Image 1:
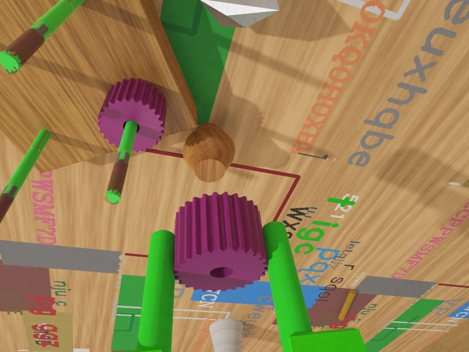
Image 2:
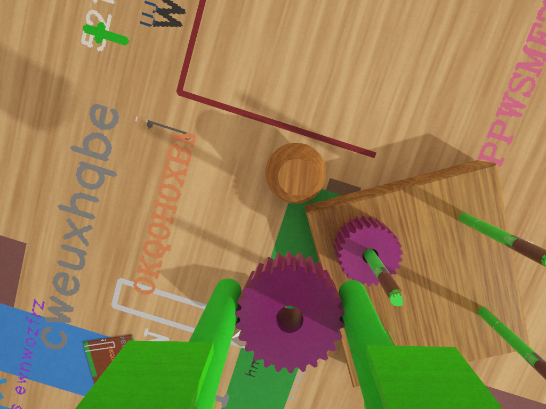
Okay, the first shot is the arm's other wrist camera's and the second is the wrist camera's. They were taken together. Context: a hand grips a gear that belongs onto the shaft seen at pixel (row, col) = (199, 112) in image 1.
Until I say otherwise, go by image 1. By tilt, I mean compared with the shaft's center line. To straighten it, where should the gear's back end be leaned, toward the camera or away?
It should be leaned toward the camera.
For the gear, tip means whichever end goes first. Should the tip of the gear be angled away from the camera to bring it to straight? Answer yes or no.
yes
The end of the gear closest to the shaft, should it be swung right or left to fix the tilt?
It should be swung right.
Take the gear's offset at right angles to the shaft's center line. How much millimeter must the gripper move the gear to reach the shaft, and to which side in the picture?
38.6 mm to the left
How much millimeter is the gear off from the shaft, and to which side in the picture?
38.6 mm to the right
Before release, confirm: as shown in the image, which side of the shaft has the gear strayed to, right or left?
Right
